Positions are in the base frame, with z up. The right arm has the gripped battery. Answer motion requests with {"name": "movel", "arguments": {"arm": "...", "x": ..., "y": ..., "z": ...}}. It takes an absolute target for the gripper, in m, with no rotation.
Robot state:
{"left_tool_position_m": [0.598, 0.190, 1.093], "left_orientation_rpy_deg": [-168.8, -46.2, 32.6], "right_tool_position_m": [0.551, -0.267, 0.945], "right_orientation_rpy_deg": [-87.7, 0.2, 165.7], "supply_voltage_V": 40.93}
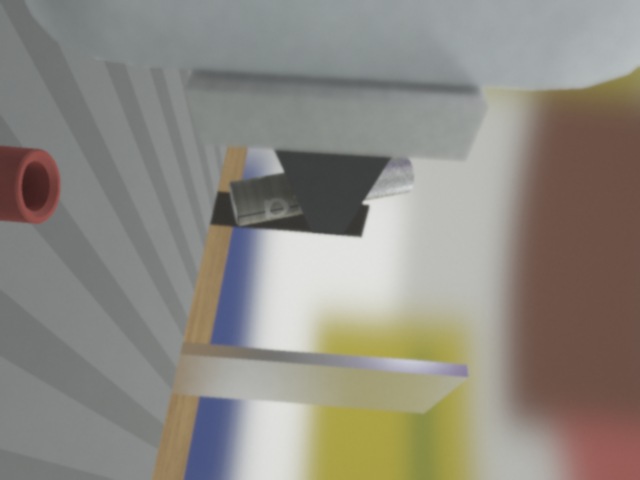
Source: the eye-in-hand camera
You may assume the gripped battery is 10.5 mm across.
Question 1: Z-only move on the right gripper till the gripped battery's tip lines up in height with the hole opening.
{"name": "movel", "arguments": {"arm": "right", "x": 0.551, "y": -0.267, "z": 0.904}}
